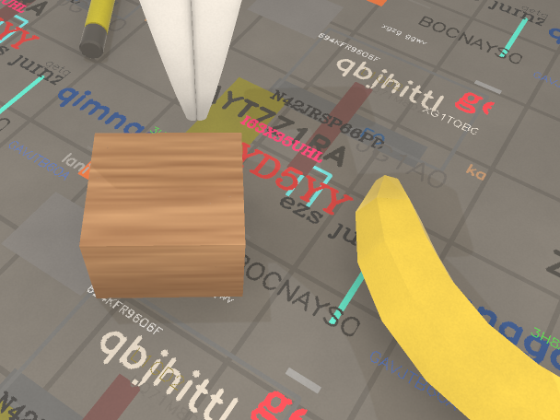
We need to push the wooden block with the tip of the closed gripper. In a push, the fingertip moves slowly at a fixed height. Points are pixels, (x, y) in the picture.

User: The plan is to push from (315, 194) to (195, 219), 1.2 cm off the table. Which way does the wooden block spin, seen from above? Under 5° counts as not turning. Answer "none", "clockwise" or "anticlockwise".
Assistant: none
